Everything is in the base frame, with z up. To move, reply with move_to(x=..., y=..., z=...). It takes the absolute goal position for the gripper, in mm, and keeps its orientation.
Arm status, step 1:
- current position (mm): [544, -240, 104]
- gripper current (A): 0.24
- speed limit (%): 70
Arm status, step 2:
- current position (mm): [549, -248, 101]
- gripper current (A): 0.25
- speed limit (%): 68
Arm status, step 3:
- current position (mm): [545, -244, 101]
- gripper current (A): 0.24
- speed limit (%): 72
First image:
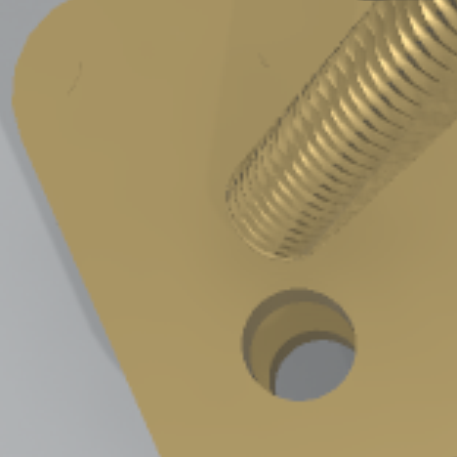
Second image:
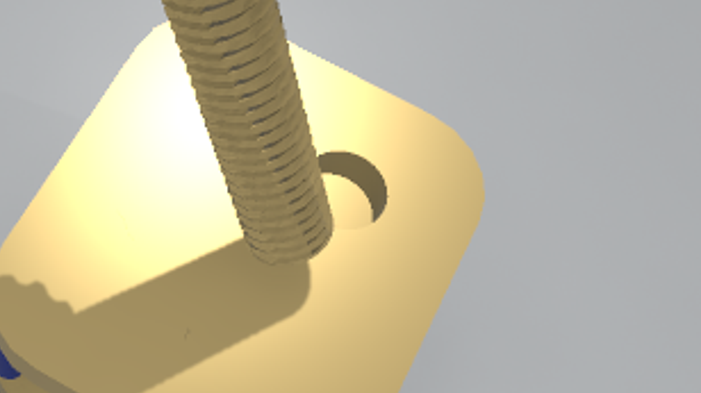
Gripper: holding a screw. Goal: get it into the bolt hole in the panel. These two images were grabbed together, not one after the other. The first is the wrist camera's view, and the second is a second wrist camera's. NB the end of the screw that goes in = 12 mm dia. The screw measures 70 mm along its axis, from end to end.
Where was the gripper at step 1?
[544, -240, 104]
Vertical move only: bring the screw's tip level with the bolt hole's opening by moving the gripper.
move_to(x=545, y=-244, z=96)
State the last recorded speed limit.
72%
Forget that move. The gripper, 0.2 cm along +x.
move_to(x=547, y=-244, z=101)
